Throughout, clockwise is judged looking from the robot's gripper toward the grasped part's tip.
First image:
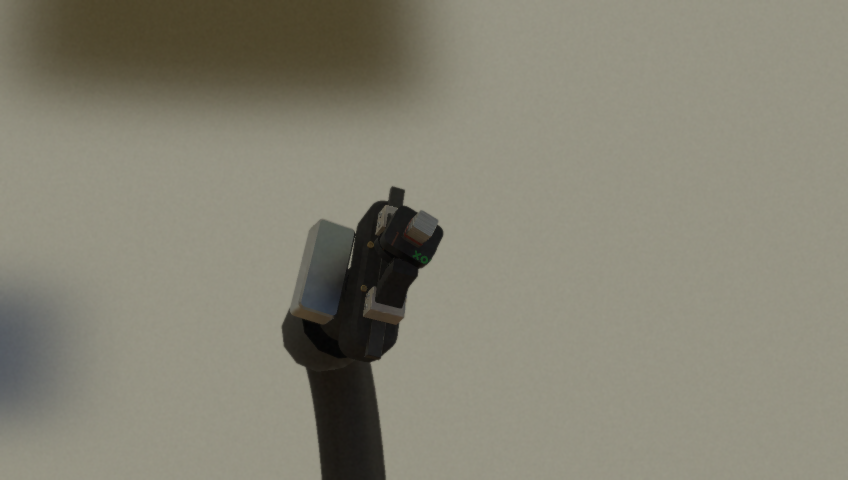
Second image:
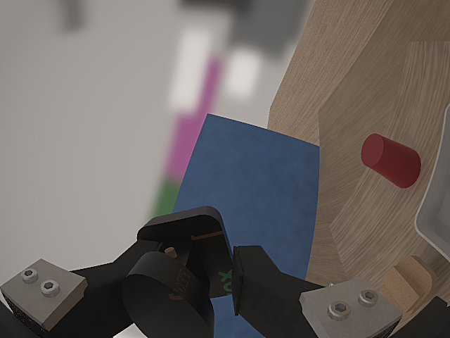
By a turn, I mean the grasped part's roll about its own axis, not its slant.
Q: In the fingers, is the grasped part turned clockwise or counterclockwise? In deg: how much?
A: Counterclockwise, 17°
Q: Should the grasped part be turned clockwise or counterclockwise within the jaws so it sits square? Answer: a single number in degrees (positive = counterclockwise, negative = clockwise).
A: -17
